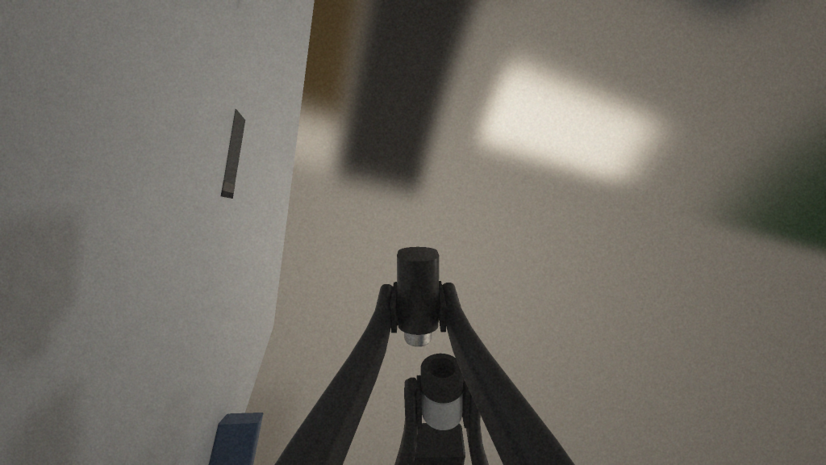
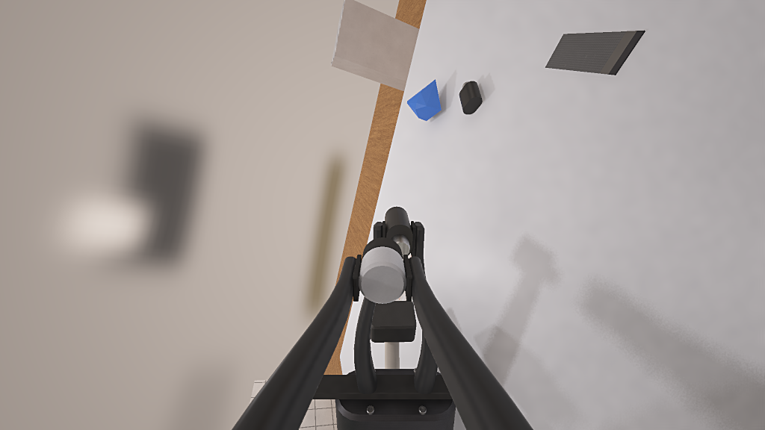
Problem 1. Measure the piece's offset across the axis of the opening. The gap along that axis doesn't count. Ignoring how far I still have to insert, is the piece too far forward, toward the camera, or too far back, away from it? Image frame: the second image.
It's too far back.

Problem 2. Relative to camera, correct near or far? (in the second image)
Near

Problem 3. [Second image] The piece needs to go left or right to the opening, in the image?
Left

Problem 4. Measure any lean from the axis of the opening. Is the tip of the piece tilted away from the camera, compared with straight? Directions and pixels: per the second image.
Yes
